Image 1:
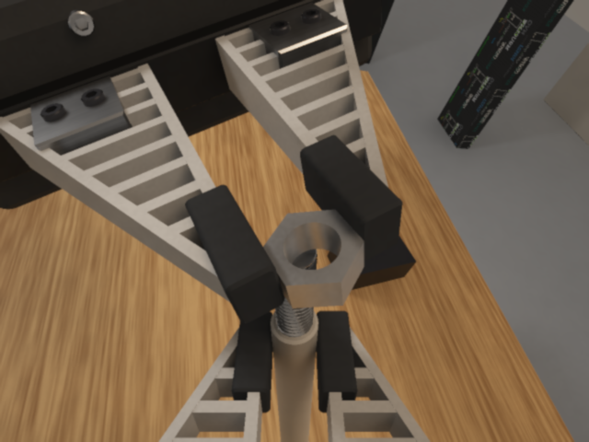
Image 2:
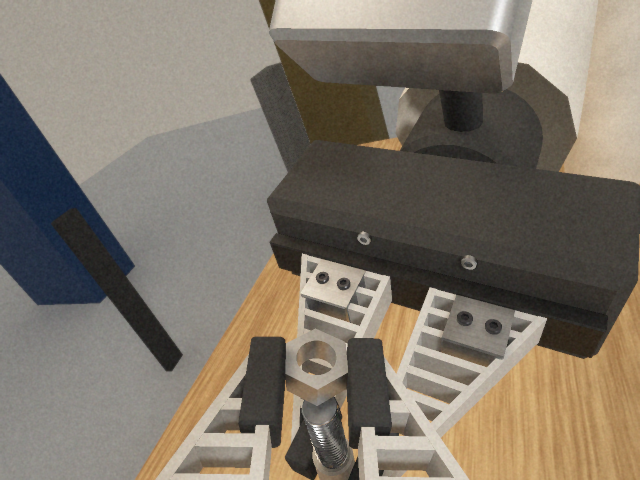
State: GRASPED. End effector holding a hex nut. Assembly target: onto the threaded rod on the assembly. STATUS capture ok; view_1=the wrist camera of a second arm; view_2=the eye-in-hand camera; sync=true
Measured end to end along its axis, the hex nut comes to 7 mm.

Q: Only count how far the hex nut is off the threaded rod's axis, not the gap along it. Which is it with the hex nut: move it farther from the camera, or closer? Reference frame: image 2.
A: Move it closer to the camera, 6.4 mm.
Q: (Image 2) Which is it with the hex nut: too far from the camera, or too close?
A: Too far from the camera, 6.4 mm.
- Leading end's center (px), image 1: (316, 270)
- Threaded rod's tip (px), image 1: (294, 250)
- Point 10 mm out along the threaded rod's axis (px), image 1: (294, 208)
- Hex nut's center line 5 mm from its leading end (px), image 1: (313, 252)
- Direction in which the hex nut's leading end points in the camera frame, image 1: [0.13, 0.63, 0.76]
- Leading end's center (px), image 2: (316, 374)
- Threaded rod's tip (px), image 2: (319, 406)
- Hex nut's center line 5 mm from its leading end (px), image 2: (316, 362)
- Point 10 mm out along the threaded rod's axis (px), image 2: (312, 381)
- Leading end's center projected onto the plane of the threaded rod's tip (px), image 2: (317, 379)
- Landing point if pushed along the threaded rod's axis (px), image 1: (316, 277)
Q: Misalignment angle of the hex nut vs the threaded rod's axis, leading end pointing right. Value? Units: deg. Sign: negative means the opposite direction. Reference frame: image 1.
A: +7
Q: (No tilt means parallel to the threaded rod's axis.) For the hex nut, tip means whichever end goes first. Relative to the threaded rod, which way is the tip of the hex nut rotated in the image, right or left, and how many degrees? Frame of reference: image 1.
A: Right, 7 degrees
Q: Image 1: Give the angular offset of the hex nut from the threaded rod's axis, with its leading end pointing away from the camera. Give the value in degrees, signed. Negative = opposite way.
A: +4
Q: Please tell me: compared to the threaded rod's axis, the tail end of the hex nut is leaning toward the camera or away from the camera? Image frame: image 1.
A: Toward
